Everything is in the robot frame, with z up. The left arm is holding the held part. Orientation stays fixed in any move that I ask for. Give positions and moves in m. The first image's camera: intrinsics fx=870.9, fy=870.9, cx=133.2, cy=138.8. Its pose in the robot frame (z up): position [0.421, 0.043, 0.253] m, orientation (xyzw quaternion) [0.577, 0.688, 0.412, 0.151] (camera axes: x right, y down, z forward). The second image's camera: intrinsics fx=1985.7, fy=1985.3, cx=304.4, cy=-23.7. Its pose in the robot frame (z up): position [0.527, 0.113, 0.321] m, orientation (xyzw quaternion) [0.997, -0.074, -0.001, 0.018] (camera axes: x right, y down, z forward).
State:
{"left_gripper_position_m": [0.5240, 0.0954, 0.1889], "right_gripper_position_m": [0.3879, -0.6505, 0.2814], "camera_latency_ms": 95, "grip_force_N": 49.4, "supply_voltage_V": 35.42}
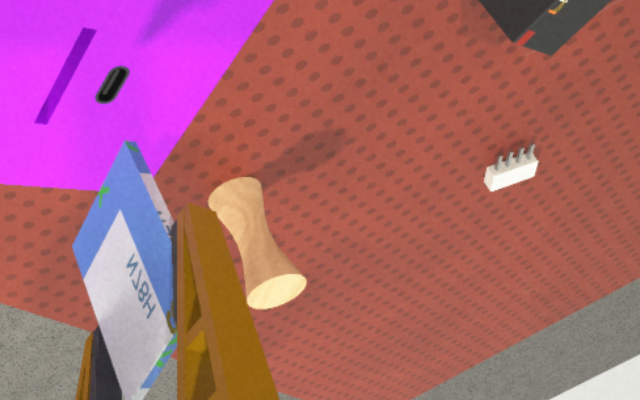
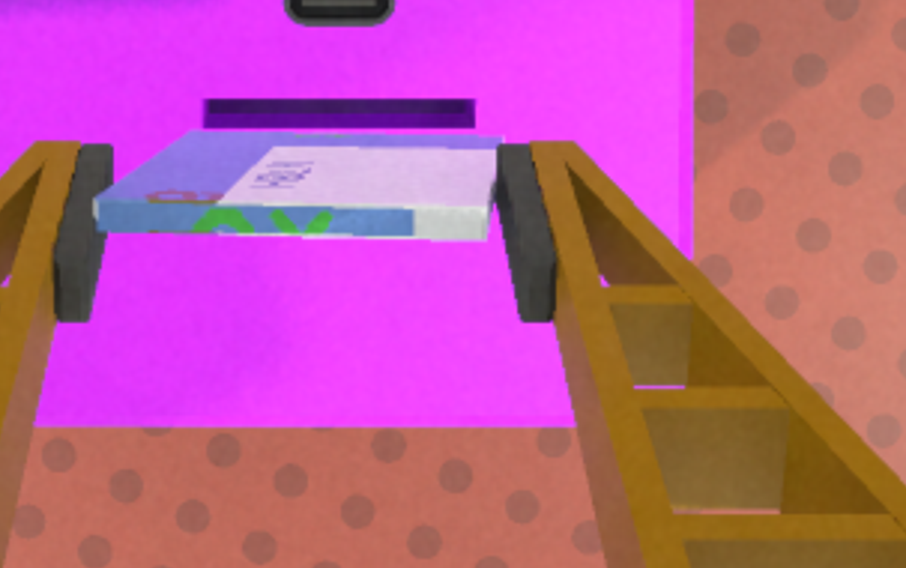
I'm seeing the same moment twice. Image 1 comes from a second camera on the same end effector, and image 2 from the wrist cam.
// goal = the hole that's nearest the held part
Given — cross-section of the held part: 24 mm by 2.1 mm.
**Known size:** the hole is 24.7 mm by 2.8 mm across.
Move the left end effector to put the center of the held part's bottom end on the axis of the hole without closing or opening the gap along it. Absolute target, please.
[0.5239, 0.0951, 0.1889]

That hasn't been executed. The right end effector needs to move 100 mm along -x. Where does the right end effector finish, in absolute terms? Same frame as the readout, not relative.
[0.2879, -0.6505, 0.2814]
